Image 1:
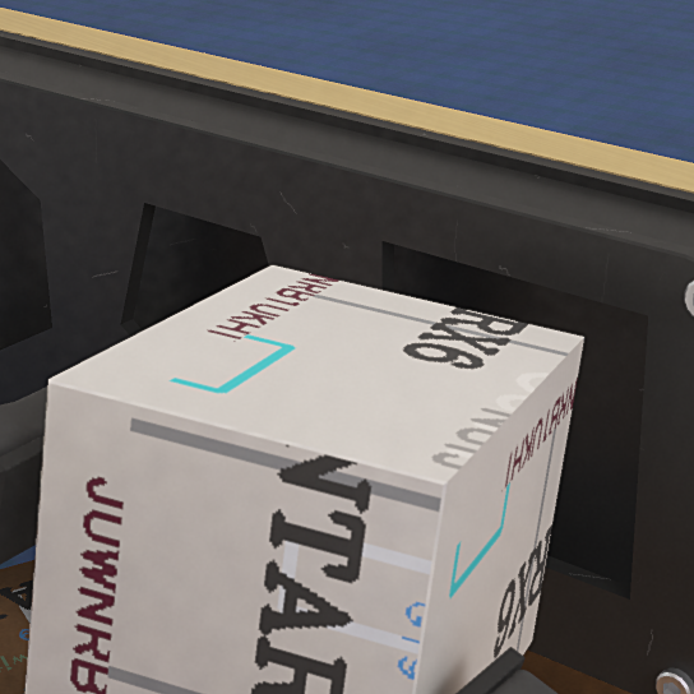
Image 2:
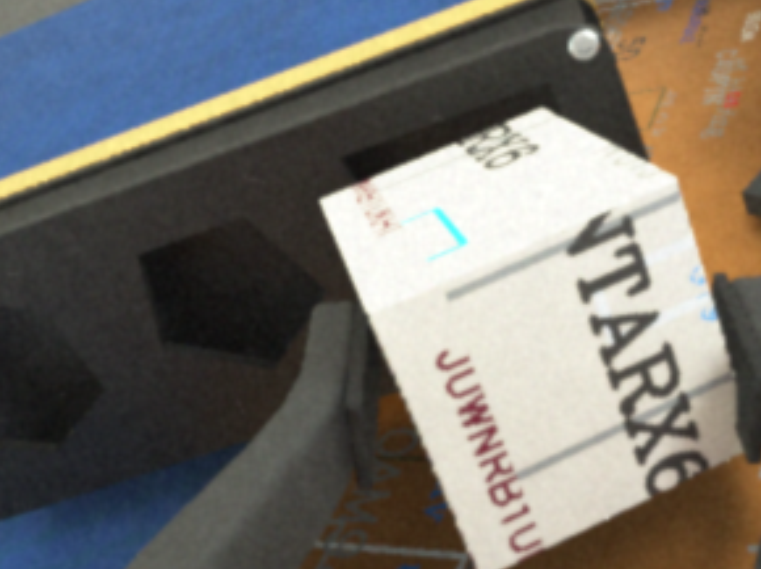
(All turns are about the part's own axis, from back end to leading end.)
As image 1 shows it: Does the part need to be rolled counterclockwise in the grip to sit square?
No
